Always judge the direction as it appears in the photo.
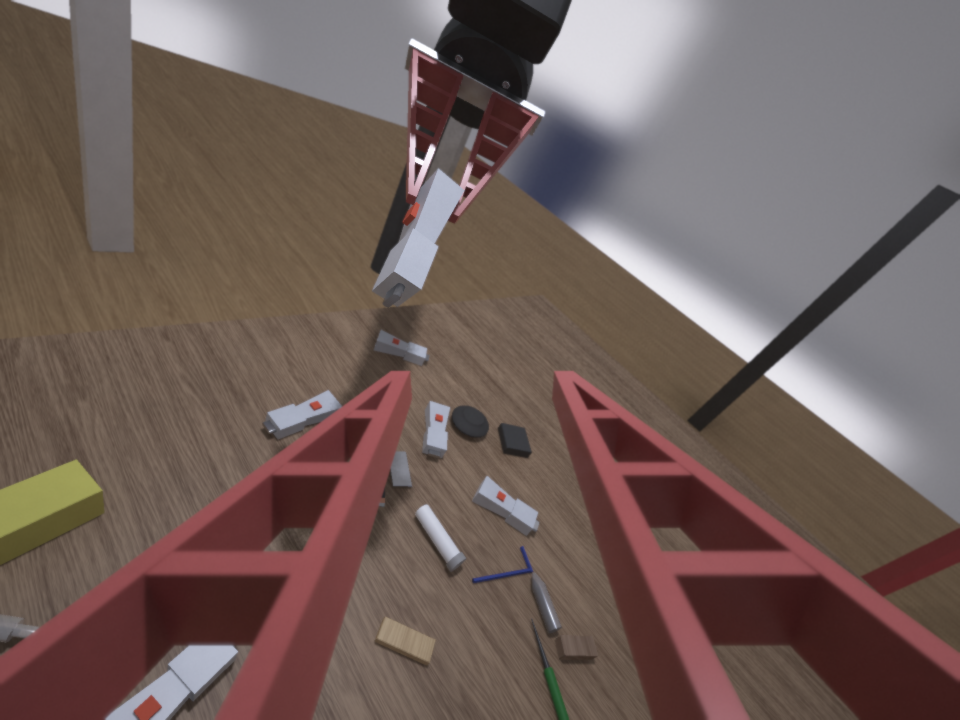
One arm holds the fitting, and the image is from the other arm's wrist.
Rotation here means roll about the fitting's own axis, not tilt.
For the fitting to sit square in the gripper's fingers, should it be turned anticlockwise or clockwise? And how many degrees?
17.2° anticlockwise
